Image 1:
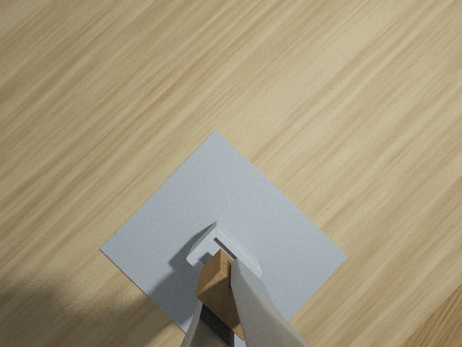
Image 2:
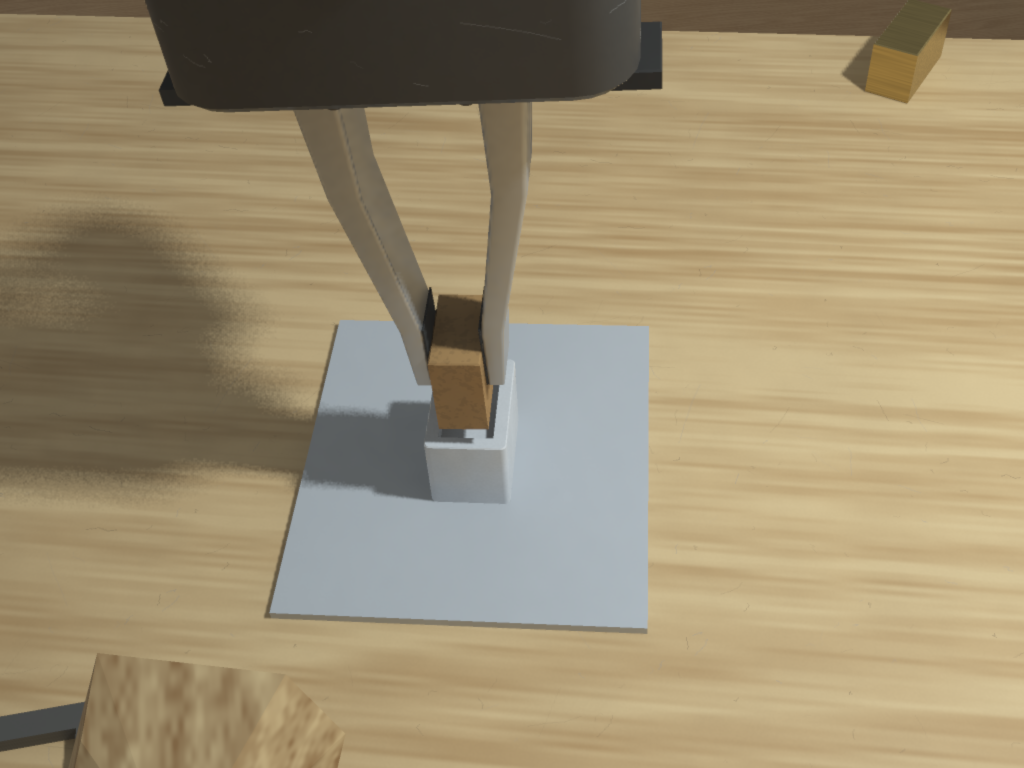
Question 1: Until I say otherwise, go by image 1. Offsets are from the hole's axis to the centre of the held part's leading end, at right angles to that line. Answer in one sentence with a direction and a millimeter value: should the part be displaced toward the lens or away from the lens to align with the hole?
It should be displaced 2.8 mm toward the lens.
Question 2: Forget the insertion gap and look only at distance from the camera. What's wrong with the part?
Too far from the camera.
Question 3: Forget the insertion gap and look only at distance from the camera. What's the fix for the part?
Move it toward the camera.
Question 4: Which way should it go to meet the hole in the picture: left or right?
Left
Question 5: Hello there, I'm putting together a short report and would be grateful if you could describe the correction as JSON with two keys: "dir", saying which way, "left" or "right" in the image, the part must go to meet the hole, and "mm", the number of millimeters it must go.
{"dir": "left", "mm": 3.2}
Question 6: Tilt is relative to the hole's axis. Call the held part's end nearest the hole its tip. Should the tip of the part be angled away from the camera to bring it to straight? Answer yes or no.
yes
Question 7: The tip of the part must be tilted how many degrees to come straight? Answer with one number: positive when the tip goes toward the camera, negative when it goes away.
-3°
